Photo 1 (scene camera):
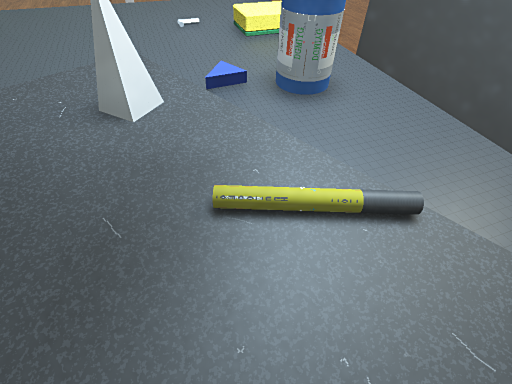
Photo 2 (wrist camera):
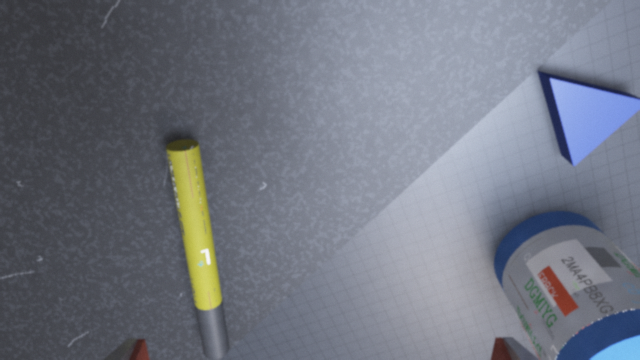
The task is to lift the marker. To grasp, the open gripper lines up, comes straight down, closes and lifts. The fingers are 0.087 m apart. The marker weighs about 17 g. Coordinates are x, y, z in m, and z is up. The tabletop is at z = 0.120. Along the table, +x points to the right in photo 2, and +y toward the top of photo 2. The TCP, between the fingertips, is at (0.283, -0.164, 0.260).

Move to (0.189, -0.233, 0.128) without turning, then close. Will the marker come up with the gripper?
Yes.

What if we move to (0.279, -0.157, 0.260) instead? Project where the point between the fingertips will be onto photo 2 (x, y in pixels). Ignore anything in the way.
(303, 331)
